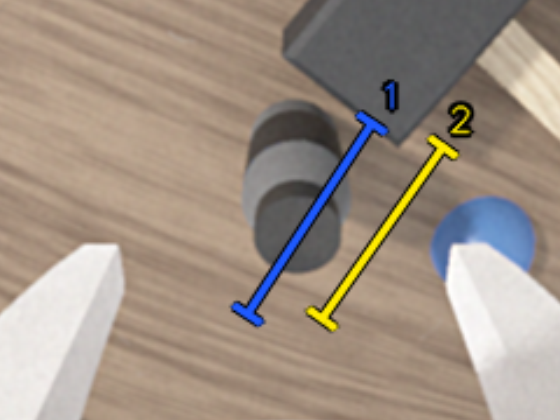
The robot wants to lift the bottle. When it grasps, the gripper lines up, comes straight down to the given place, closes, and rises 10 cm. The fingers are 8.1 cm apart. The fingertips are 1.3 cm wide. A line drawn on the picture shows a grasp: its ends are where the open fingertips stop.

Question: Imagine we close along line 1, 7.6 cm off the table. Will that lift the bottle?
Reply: Yes
